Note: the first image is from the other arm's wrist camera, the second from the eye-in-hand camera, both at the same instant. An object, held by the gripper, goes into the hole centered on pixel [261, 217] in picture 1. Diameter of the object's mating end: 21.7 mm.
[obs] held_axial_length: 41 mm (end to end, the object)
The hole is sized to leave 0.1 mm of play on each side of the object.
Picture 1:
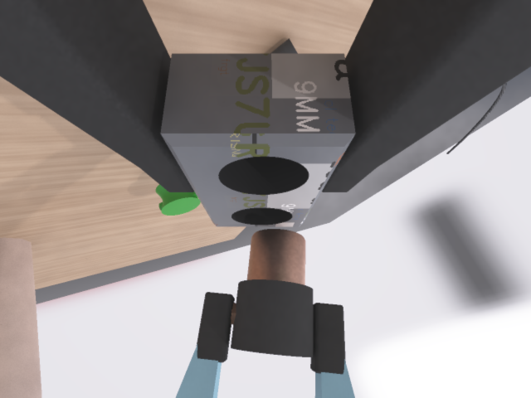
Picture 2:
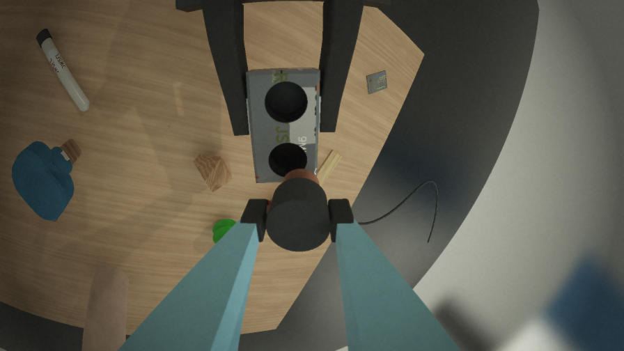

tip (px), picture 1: x=278, y=238
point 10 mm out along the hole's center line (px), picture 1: x=261, y=244
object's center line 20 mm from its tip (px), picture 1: x=275, y=289
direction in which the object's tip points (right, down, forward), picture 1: [0.09, -0.89, 0.44]
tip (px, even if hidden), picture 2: x=300, y=185
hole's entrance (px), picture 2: x=287, y=160
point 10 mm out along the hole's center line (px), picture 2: x=288, y=169
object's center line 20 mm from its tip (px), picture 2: x=299, y=203
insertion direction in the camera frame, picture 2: [-0.10, -0.51, 0.85]
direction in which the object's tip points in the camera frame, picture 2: [0.00, -0.41, 0.91]
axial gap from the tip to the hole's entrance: 4.6 mm
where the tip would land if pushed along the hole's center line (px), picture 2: x=300, y=181
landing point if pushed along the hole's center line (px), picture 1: x=278, y=227

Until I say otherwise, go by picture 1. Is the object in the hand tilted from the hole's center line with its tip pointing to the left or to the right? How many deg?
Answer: right, 5°

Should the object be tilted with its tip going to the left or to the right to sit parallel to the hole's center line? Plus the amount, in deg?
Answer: left, 5°

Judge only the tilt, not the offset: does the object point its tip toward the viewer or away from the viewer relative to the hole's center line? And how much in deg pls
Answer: away, 7°

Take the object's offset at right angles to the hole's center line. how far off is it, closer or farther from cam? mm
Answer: farther, 14.3 mm
